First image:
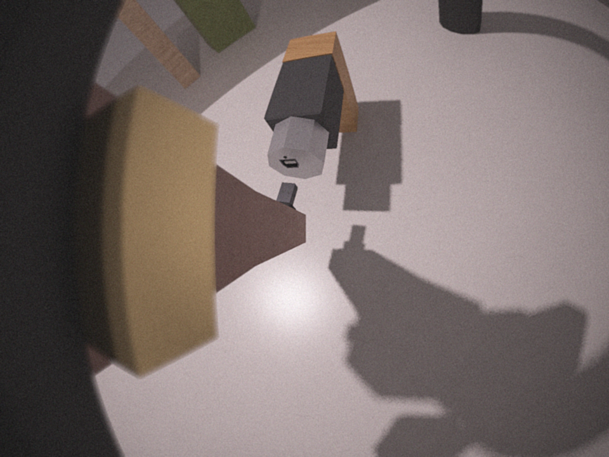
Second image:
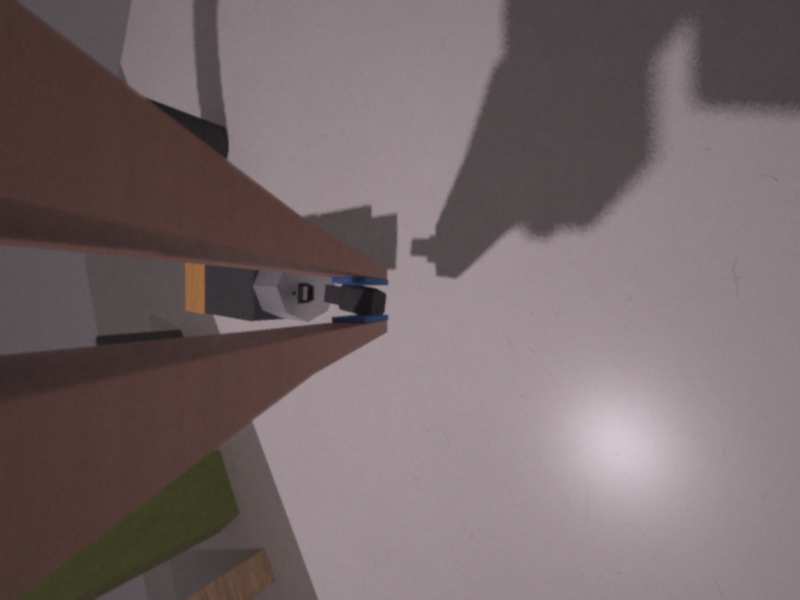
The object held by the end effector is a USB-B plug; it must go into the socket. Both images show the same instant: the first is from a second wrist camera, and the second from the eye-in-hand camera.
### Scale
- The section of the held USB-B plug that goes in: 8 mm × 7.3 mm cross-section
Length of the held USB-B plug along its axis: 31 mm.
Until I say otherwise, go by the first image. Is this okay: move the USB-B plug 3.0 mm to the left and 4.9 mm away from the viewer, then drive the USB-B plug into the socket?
No. That move goes the wrong way. Tilt the USB-B plug's rear end 5° to the right and 2° toward the viewer, pivoting on its tip. Move the USB-B plug 3.0 mm to the left and 4.9 mm toward the viewer. Then guide it straight in.

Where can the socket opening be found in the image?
(290, 163)

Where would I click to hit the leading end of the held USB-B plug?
(291, 185)

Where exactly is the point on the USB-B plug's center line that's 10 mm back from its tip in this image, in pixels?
(285, 202)

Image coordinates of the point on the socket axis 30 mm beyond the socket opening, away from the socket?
(279, 214)

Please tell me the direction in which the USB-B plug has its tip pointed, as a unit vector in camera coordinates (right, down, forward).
[0.25, -0.93, 0.26]

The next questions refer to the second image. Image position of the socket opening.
(306, 293)

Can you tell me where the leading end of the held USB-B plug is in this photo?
(330, 293)

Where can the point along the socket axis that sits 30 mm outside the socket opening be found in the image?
(349, 295)

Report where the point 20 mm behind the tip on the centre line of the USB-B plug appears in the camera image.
(360, 299)

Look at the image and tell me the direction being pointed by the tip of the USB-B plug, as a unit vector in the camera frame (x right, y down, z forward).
[-0.77, -0.15, 0.62]

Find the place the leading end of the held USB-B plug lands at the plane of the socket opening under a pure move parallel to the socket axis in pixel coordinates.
(316, 292)

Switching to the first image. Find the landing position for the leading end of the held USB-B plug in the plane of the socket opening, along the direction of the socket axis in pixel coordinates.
(294, 168)
